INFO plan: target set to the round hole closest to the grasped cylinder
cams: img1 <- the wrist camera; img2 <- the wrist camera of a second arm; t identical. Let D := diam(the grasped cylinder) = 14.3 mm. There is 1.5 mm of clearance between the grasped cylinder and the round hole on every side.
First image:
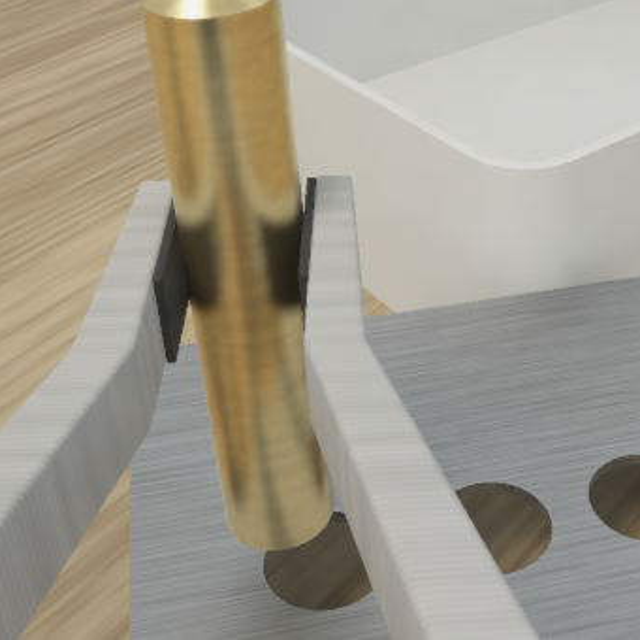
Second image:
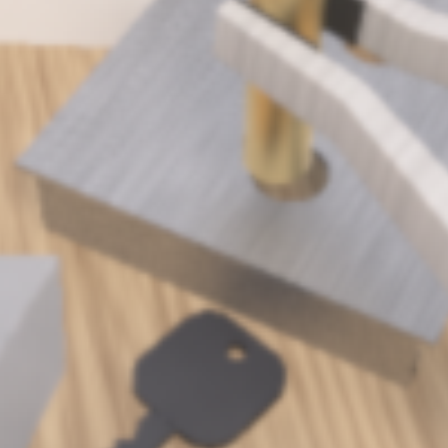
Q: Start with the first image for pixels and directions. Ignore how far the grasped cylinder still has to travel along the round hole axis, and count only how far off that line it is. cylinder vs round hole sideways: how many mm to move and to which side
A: 6 mm, right
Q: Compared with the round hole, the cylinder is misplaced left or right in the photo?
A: Left
